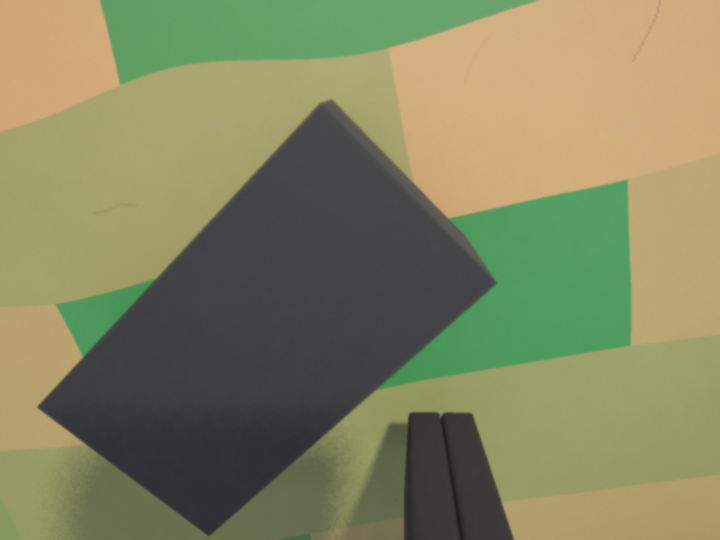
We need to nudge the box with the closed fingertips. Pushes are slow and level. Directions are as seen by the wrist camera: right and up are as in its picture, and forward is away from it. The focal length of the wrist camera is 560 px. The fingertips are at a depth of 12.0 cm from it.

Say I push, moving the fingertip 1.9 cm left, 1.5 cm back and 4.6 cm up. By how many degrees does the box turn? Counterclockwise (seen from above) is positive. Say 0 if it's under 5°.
39
